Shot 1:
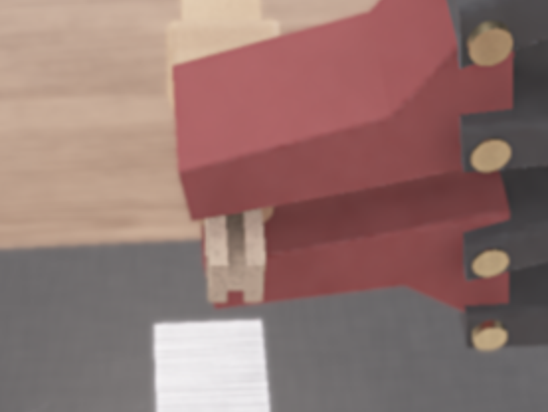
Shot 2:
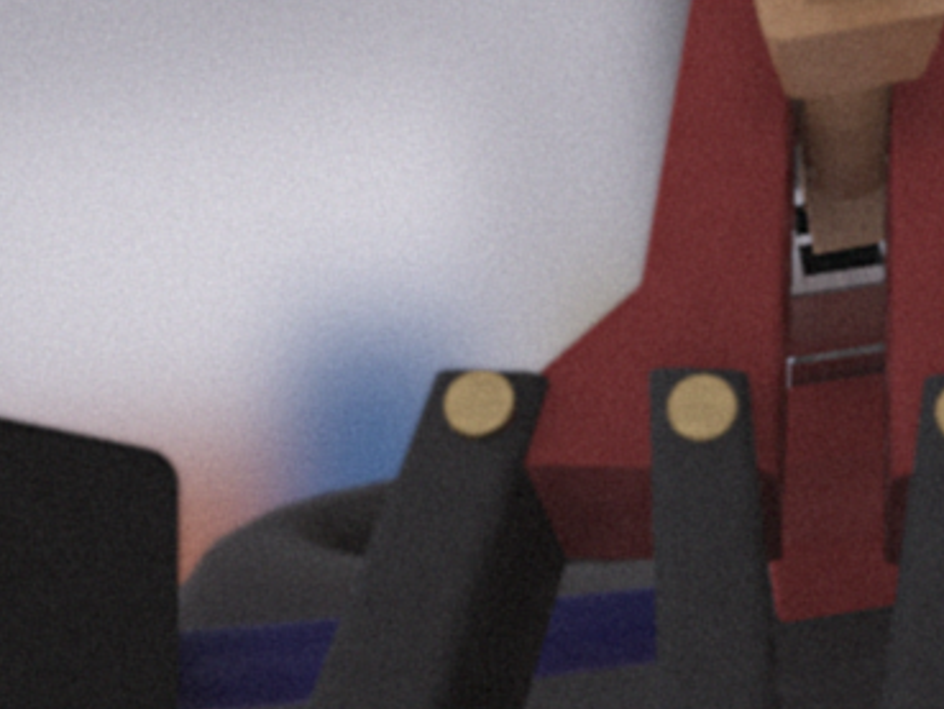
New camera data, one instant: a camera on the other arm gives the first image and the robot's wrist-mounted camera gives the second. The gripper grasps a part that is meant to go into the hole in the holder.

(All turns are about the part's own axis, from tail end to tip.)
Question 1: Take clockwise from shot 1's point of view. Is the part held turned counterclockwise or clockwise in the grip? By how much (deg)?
12° clockwise
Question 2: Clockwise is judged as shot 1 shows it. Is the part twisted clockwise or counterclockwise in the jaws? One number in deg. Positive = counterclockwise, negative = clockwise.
-12
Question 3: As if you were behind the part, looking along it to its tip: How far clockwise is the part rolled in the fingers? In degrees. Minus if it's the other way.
-12
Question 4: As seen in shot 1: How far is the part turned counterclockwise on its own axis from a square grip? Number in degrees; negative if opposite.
-12
